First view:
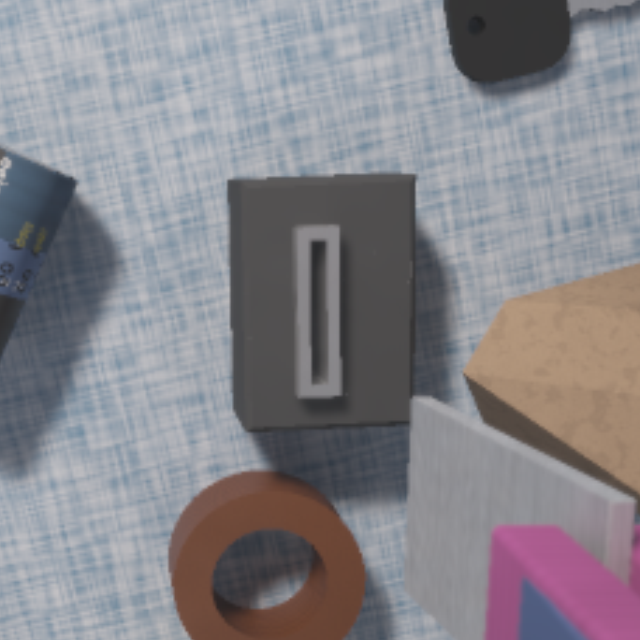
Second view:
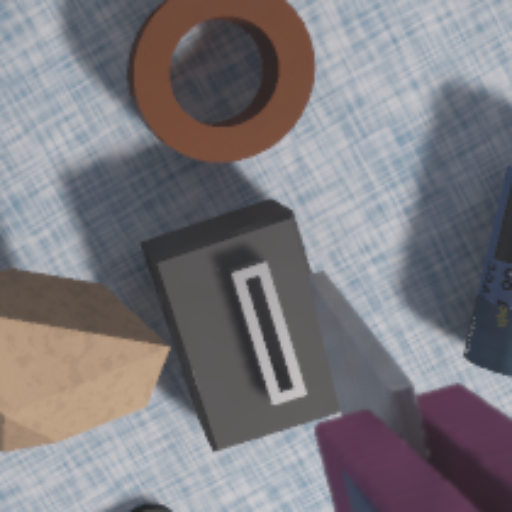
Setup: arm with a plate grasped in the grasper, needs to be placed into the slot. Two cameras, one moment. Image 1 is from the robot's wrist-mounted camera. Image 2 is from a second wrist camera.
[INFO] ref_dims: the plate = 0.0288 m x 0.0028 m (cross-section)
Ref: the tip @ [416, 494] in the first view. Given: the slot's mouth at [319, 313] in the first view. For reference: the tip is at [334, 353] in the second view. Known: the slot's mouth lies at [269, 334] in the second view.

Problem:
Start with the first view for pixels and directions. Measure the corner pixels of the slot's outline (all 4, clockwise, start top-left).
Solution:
[309, 240], [327, 239], [328, 384], [311, 385]
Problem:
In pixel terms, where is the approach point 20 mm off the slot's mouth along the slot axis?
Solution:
[340, 328]
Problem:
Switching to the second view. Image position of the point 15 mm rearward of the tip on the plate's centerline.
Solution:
[354, 384]
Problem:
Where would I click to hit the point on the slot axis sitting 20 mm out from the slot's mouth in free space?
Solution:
[290, 358]
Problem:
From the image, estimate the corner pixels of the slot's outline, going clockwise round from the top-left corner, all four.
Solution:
[244, 279], [259, 274], [294, 388], [280, 392]
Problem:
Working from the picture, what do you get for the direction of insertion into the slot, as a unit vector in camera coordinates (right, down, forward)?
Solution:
[0.02, -0.20, 0.98]
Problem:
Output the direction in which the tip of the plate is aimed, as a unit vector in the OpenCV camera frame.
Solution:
[0.11, -0.24, 0.96]
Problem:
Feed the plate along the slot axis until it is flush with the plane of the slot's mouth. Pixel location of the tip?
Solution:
[247, 269]
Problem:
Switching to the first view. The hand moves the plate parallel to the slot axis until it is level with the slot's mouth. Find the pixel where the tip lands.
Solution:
[322, 395]
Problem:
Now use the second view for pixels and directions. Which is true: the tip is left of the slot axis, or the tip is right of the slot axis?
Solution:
Left
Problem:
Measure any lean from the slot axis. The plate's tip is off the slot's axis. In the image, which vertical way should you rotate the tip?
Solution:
Down
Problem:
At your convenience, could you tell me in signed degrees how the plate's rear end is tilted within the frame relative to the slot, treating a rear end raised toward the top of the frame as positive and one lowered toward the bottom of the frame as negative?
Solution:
-2.3°
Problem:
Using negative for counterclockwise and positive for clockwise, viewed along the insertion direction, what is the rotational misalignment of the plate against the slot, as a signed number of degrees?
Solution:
+2.3°
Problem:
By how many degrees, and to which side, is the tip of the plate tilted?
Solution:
5.0° to the right
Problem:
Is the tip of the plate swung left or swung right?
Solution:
It's swung right.
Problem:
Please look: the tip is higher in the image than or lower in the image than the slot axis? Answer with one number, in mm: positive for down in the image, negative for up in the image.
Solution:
-16
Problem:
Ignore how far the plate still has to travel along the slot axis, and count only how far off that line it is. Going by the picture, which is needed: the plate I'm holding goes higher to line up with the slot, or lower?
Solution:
lower
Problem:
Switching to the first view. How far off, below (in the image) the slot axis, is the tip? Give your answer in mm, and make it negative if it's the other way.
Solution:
17
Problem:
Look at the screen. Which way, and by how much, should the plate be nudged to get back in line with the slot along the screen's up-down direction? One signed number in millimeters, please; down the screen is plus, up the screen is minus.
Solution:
-17 mm
